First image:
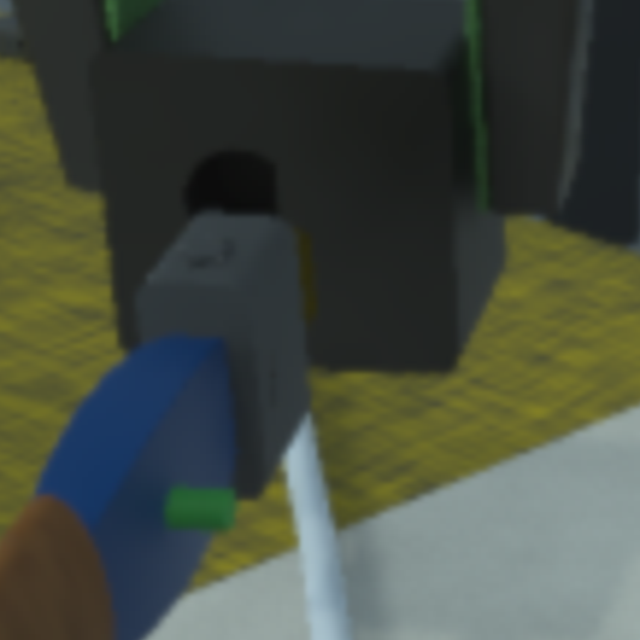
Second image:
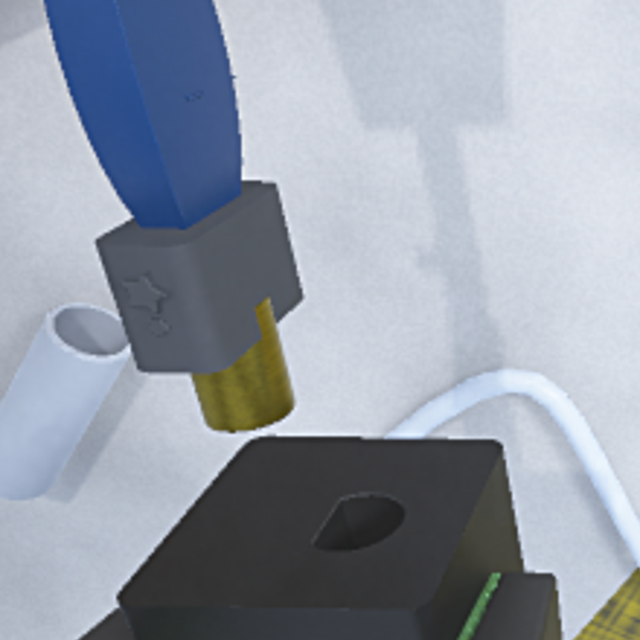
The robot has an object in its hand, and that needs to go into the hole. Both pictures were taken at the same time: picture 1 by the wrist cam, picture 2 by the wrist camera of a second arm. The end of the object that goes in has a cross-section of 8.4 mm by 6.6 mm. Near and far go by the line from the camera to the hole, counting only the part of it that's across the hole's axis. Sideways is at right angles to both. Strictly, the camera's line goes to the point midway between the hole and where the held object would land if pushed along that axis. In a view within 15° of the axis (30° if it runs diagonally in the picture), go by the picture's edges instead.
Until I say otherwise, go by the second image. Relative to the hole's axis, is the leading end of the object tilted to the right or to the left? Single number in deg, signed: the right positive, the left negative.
-2

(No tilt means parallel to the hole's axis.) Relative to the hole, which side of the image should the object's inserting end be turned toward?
Right

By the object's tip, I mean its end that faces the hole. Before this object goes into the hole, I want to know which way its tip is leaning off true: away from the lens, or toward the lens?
Toward the lens

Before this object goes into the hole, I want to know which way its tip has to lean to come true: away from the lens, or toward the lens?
Away from the lens

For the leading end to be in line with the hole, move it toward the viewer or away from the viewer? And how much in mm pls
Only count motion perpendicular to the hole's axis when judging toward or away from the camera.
toward, 4 mm

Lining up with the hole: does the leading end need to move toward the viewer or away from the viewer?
toward
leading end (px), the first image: (284, 270)
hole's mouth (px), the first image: (241, 203)
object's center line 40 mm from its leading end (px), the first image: (103, 545)
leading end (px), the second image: (249, 412)
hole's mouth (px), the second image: (355, 521)
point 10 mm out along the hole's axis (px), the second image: (332, 442)
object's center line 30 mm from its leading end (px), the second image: (161, 99)
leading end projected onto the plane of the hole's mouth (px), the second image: (284, 519)
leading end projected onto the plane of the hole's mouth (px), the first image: (328, 210)

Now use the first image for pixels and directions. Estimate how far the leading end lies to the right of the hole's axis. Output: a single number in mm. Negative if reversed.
7
